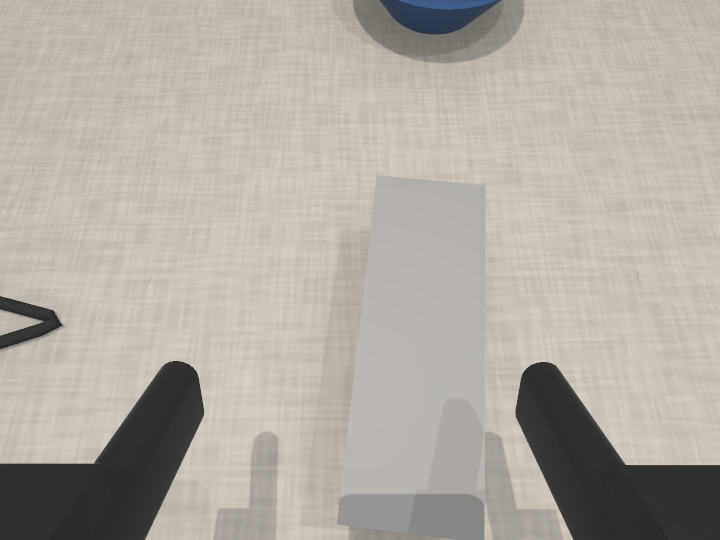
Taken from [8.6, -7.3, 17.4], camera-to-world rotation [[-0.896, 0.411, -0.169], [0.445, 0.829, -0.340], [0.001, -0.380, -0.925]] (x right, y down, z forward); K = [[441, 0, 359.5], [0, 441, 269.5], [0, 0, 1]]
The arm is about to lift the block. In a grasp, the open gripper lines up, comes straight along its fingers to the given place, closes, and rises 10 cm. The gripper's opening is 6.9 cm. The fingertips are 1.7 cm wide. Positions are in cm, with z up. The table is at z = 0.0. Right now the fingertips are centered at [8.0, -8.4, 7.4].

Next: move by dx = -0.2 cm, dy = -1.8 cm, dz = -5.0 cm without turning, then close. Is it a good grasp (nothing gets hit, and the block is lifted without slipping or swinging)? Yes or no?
No
